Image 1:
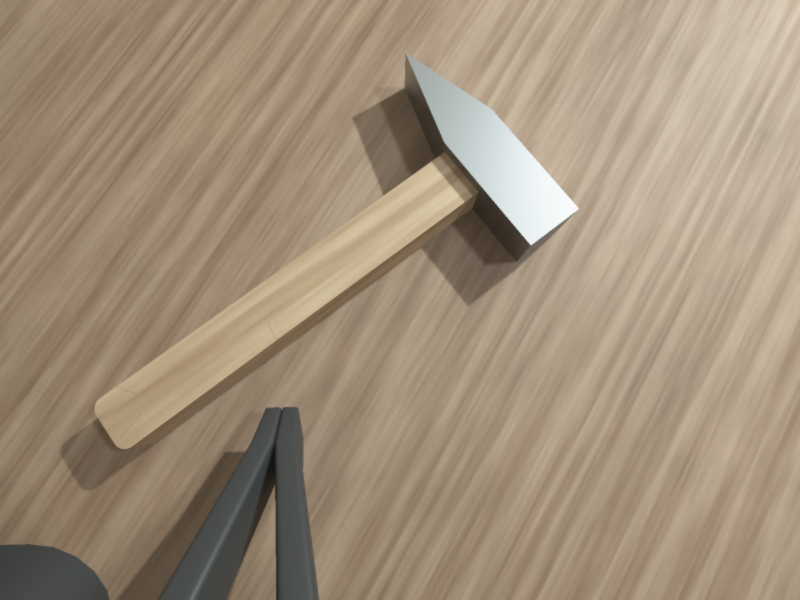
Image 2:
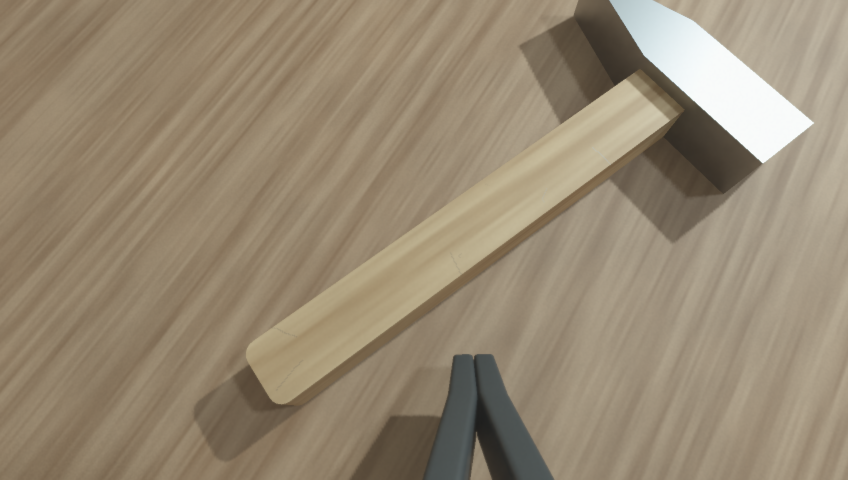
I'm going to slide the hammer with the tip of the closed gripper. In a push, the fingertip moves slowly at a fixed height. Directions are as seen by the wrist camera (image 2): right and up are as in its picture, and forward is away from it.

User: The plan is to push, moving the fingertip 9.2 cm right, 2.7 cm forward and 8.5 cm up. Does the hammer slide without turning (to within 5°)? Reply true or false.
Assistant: false
